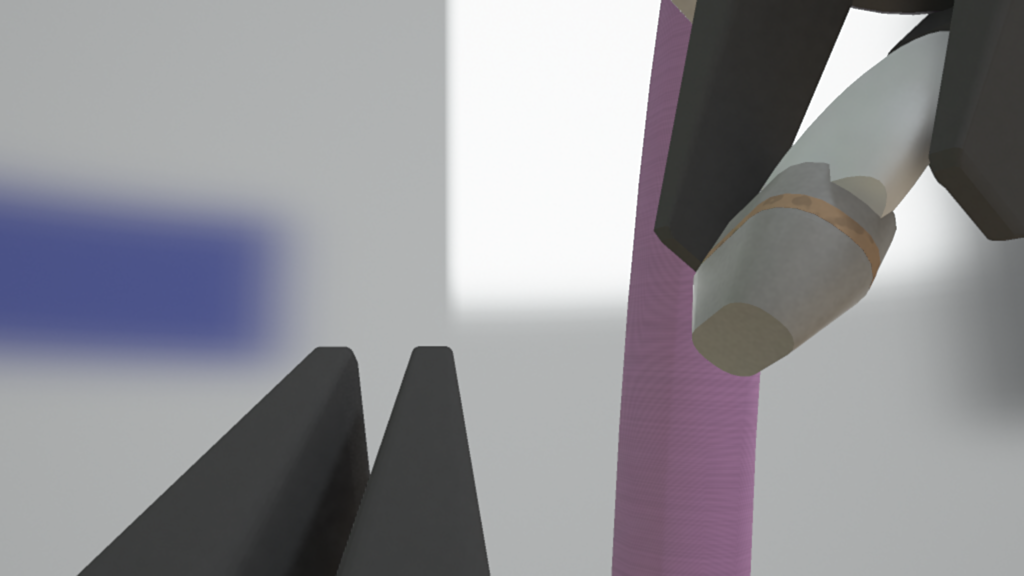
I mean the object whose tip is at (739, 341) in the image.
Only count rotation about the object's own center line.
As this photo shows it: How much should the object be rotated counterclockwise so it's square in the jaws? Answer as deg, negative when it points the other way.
-25
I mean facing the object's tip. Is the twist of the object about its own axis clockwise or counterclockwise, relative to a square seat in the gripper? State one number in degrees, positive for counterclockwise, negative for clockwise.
25
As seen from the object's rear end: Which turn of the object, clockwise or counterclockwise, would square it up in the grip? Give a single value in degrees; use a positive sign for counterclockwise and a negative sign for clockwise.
25
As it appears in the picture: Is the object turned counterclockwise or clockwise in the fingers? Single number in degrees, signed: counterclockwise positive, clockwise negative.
25
